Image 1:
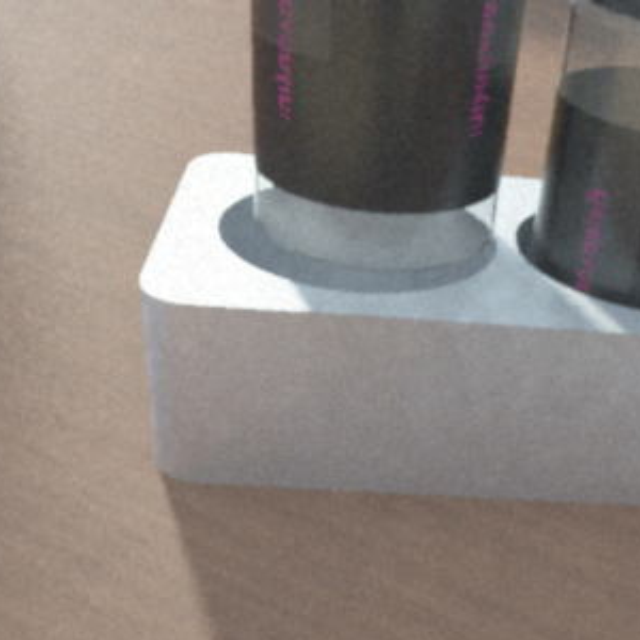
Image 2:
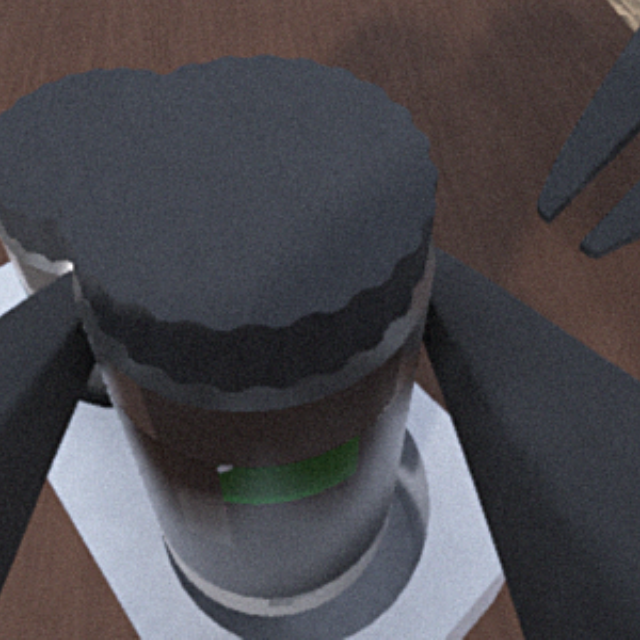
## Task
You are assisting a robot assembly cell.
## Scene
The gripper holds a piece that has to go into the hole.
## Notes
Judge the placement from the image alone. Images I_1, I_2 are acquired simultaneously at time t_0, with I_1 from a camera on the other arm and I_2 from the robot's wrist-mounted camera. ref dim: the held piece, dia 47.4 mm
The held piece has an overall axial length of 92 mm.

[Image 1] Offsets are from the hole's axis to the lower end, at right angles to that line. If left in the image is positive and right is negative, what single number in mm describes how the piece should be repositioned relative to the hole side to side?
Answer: +3.2 mm
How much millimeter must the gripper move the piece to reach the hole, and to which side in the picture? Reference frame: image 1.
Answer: 3.2 mm to the left
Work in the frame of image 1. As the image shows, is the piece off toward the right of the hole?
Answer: Yes
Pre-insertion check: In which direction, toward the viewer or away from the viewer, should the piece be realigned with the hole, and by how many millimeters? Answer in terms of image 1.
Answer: Toward the viewer, 2.5 mm
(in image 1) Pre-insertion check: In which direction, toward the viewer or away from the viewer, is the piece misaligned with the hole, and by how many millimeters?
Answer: Away from the viewer, 2.5 mm
